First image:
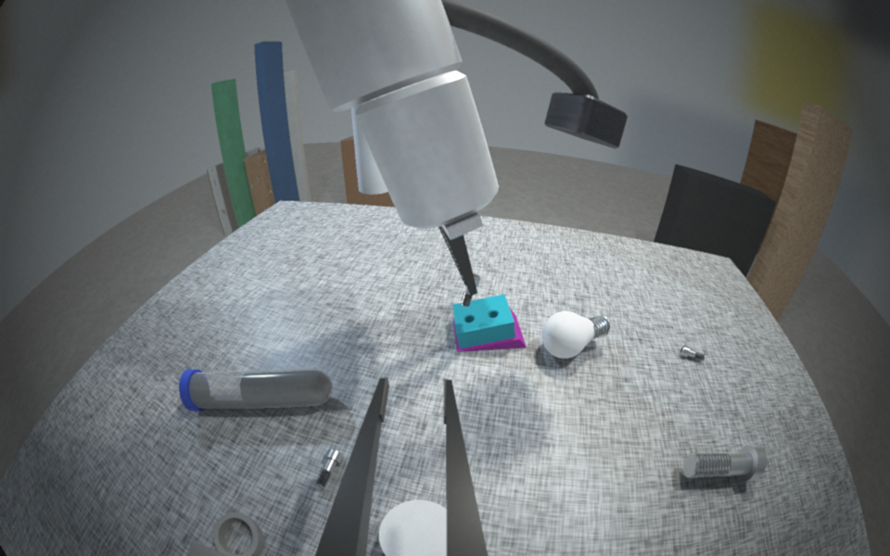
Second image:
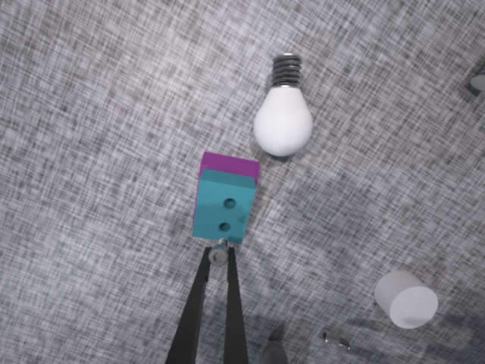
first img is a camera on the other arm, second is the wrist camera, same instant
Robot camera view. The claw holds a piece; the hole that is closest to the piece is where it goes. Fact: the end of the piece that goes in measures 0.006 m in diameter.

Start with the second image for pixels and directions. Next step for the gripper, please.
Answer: Swing the piece's back end 4° to the right and 26° away from the viewer, pivoting on its tip. Then slide it straight in.
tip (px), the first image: [465, 304]
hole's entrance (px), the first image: [469, 318]
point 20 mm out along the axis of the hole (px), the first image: [464, 298]
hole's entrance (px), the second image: [225, 228]
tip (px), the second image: [222, 243]
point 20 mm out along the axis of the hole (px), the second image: [222, 250]
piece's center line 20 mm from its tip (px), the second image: [219, 255]
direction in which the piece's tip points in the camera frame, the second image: [0.00, 0.03, 1.00]
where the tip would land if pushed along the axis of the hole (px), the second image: [224, 228]
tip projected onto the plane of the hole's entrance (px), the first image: [468, 318]
